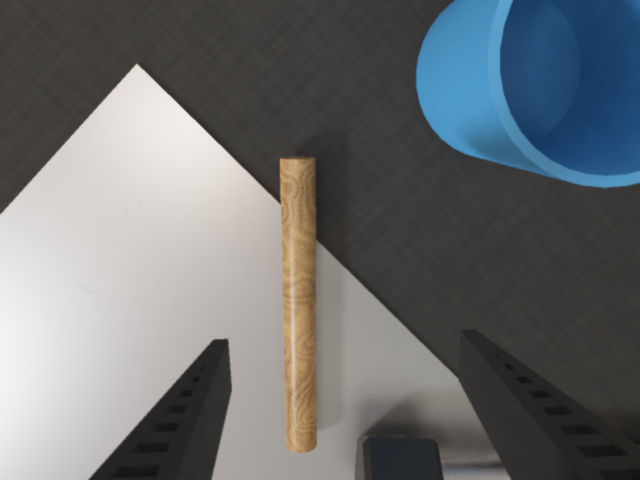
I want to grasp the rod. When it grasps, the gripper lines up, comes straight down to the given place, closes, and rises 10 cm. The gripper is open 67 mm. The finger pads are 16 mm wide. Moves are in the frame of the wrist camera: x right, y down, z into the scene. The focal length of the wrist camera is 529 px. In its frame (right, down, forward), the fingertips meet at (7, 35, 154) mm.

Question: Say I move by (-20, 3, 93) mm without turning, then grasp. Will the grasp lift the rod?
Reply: No.

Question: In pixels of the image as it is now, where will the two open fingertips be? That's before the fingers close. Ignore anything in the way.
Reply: (220, 322) and (363, 317)

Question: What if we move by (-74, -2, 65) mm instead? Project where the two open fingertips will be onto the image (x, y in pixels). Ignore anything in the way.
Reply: (78, 322) and (240, 316)

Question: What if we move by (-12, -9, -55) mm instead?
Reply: (114, 386) and (470, 372)

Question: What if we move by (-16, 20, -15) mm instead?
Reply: (159, 453) and (413, 442)

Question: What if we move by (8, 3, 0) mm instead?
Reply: (257, 375) and (485, 366)

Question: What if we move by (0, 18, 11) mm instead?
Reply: (236, 413) and (450, 404)

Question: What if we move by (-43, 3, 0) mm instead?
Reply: (81, 375) and (312, 366)
